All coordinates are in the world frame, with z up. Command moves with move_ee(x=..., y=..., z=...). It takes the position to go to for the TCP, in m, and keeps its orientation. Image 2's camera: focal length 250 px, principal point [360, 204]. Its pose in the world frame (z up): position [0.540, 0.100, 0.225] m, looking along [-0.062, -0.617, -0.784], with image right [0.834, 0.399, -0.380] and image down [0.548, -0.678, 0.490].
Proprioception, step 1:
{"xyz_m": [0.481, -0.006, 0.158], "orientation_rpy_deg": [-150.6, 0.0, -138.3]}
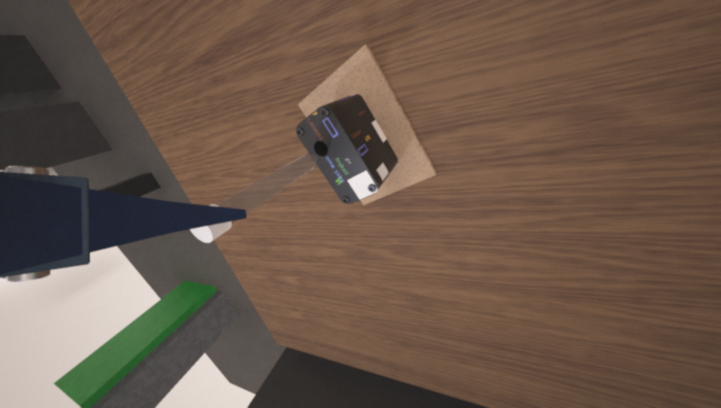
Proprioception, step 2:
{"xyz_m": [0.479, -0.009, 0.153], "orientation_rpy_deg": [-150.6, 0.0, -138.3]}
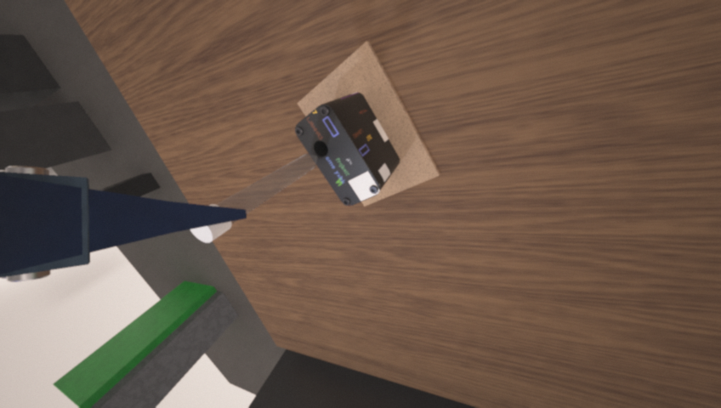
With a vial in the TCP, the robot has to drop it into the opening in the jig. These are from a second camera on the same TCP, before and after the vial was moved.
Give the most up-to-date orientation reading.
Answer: [-150.6, 0.0, -138.3]
